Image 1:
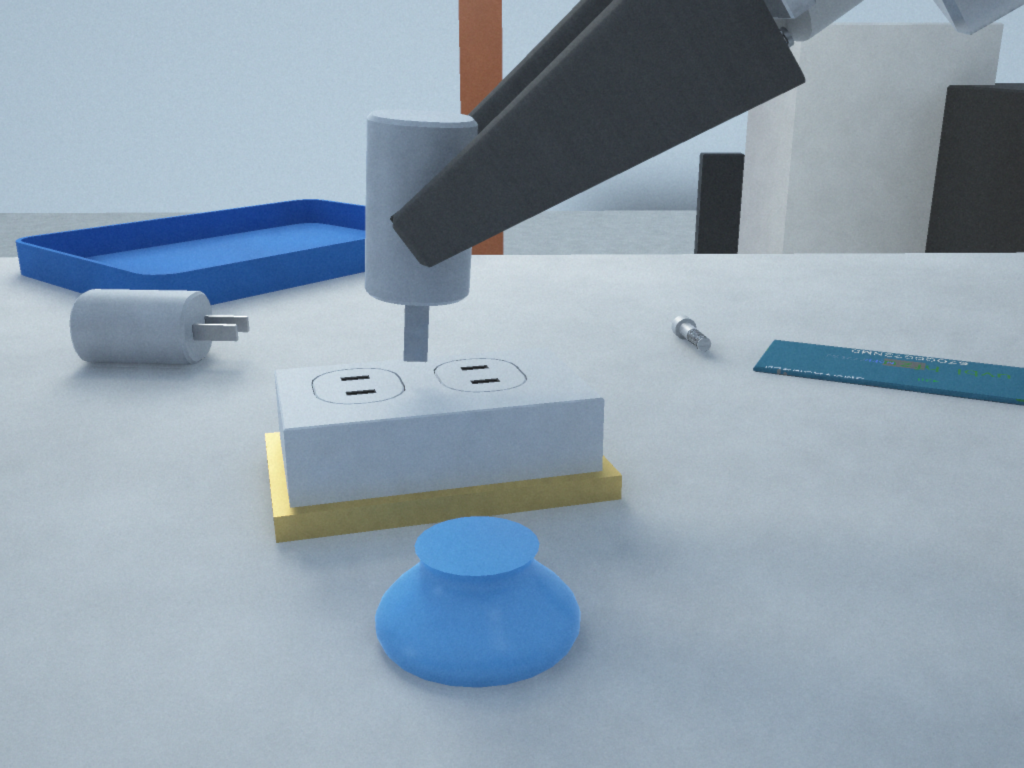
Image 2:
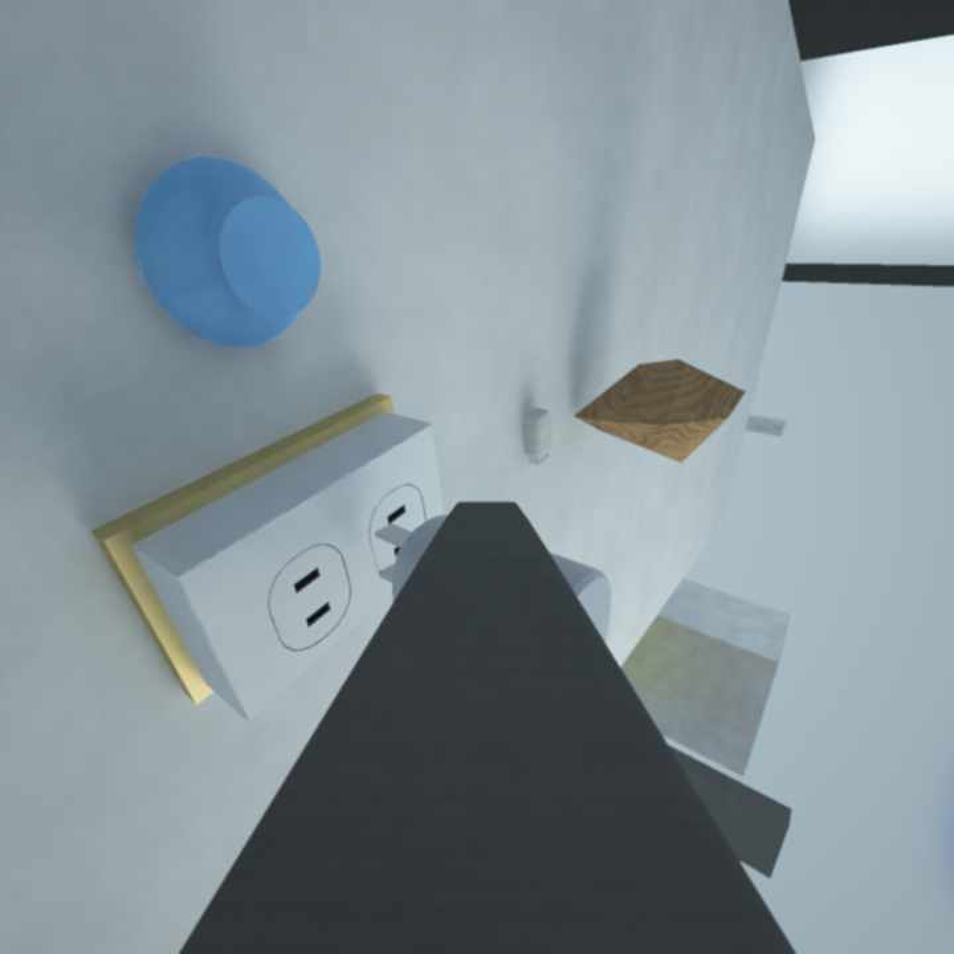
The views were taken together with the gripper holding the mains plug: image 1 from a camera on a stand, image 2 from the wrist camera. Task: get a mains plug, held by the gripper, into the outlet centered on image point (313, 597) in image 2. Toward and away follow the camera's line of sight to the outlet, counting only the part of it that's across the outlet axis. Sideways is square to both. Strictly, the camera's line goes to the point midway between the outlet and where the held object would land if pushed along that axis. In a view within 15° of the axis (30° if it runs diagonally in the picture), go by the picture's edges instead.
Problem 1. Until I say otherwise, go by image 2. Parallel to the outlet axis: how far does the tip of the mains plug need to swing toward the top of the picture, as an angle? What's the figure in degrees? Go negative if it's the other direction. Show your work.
Tip at (384, 549)
10 mm back along its center line: (409, 561)
If it were straight, that would be at (410, 561)
The difference has a component of 0.8 px toward the bottom of the picture
At about 3.76 px/mm, that's 0.8 / 3.76 = 0.2 mm
Its back end leans asin(0.2 / 10) = 1° that way, so its tip points toward the top of the picture
So: -1
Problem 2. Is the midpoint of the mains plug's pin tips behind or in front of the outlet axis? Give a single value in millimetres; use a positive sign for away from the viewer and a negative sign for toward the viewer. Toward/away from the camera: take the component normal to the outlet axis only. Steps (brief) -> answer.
Image 2: tip at (384, 549), outlet at (313, 597)
Image 1: tip at (415, 353), outlet at (479, 374)
Let g be the gap along the axis, d the offset away from image 2's camera, and s the offset downward in image 2
s ≈ -20.1 mm
In image 2 it looks 9.5 mm out along the axis: 0.73 g + 0.68 d + 0.06 s = 9.5
In image 1 it looks -17.4 mm across the axis (right is positive): -0.74 d + 0.67 s = -17.4
Solving: g = 9.7 mm, d = 5.3 mm
So: +5.3
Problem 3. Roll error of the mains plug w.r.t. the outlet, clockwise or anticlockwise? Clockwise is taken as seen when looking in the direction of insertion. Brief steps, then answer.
Across its tip, its midline runs from (382, 527) to (386, 571)
Matched to the outlet, that would run from (379, 529) to (389, 569)
So it's rolled about 10° clockwise
So: Clockwise
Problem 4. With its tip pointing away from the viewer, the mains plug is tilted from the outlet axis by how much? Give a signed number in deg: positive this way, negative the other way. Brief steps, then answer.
If it were straight, the mains plug would be seen about 51° from end-on
It's seen about 47° from end-on
Its back end leans 51 - 47 = 4° toward the viewer, so its tip points away from the viewer
So: +4
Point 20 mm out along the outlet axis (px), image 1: (478, 306)
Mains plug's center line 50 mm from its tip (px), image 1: (421, 167)
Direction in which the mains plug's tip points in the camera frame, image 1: [-0.06, 0.93, 0.35]
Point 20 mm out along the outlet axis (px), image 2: (363, 626)
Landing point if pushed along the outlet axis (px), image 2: (360, 538)
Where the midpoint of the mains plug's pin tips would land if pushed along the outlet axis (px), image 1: (416, 388)
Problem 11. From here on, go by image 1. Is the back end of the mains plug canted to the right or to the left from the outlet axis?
Right
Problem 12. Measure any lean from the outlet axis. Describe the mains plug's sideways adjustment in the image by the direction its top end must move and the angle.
Left, 4°
